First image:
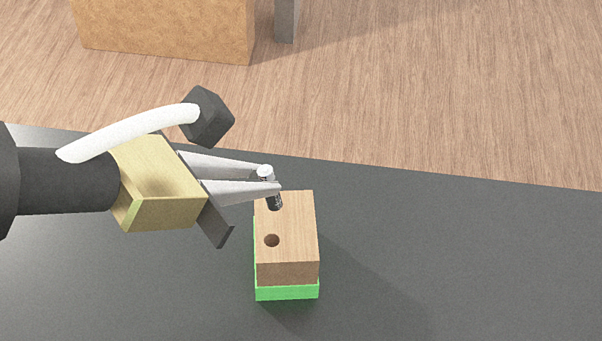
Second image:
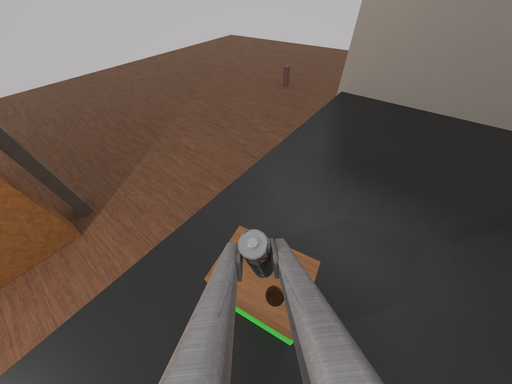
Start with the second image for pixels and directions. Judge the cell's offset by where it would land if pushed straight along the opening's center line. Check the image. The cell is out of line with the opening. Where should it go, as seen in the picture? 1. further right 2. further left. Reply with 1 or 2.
1
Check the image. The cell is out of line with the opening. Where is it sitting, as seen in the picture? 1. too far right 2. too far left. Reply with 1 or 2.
2
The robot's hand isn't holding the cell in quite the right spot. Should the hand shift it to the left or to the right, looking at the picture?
It should shift it to the right.
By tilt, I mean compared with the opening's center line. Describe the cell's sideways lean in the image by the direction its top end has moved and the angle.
Left, 5°
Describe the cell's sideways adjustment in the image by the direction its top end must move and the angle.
Right, 5°
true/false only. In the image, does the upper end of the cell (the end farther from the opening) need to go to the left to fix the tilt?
false
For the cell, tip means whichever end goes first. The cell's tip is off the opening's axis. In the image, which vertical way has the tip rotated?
Up
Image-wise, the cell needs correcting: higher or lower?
Lower
